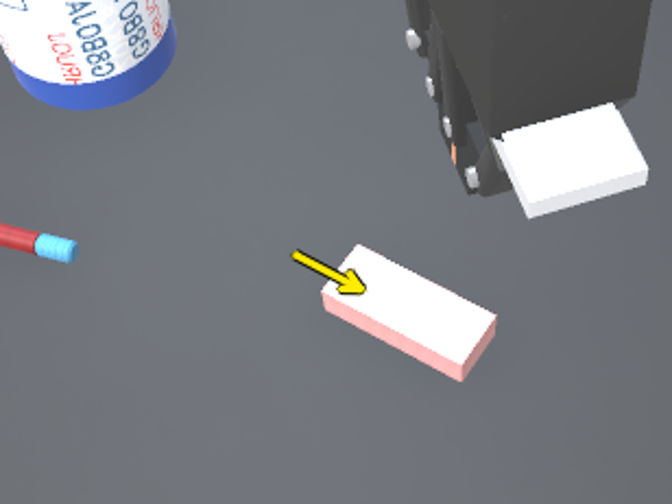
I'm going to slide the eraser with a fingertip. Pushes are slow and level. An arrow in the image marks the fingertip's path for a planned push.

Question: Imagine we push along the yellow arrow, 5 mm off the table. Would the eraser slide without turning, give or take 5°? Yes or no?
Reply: Yes
